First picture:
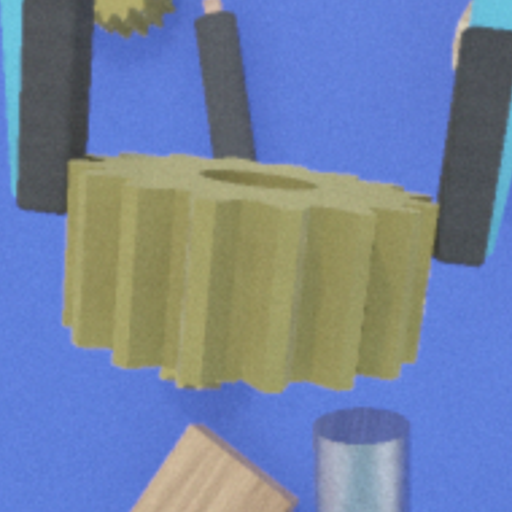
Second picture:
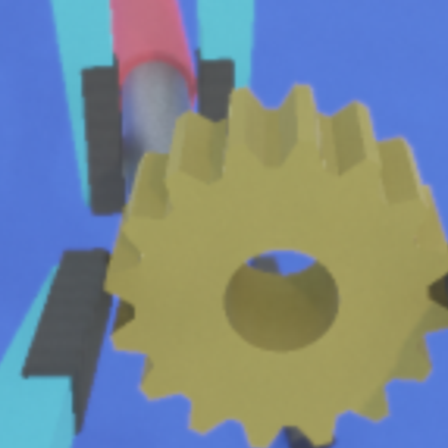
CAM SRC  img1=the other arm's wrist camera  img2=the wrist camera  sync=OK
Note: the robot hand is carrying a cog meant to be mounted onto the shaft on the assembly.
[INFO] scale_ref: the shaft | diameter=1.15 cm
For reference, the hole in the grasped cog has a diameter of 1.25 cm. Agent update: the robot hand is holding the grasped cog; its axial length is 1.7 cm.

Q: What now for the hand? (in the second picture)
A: Tilt the cog's back end 8° to the right, pivoting on its leading end. Move the cog 13.2 mm to the left and 1.2 mm further from the camera. Then slide it straight on.
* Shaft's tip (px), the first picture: [362, 425]
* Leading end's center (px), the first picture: [243, 333]
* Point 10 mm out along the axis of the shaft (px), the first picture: [361, 343]
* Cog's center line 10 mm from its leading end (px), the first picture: [252, 243]
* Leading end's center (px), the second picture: [280, 228]
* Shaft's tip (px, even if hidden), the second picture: [170, 220]
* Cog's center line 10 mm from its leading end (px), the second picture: [281, 270]
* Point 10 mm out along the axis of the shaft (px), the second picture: [174, 255]
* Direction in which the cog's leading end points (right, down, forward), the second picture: [-0.05, -0.30, 0.95]
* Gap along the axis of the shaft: 12.3 mm
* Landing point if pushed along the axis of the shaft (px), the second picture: [266, 188]
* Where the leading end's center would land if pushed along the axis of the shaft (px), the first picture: [248, 438]
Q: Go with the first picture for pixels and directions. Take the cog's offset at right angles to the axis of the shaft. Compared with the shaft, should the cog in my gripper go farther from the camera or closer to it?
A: It should go farther from the camera.
